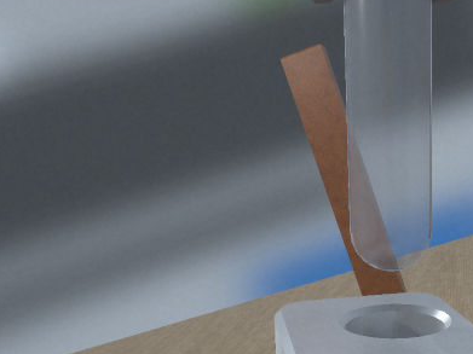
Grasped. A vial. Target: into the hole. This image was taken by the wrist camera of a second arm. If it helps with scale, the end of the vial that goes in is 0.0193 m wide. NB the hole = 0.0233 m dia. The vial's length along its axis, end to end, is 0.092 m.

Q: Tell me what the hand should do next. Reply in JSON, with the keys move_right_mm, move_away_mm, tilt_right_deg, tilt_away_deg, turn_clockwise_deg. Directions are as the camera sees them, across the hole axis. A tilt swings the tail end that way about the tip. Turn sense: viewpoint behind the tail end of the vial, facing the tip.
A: {"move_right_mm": 0.7, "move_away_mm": -6.2, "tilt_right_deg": 0, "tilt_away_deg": 0, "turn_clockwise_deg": 0}
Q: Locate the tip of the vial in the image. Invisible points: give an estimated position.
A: [391, 269]
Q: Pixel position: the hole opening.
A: [395, 319]
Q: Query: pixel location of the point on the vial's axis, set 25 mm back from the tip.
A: [389, 163]
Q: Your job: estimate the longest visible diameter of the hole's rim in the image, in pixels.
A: 100
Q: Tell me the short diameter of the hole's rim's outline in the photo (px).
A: 31
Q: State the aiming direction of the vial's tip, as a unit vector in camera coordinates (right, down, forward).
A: [0.02, 0.98, 0.20]
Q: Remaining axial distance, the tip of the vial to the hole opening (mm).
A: 11 mm
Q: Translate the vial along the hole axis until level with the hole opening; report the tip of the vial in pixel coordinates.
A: [392, 312]
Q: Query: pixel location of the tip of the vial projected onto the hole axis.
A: [394, 275]
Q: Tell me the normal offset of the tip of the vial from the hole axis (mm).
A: 6
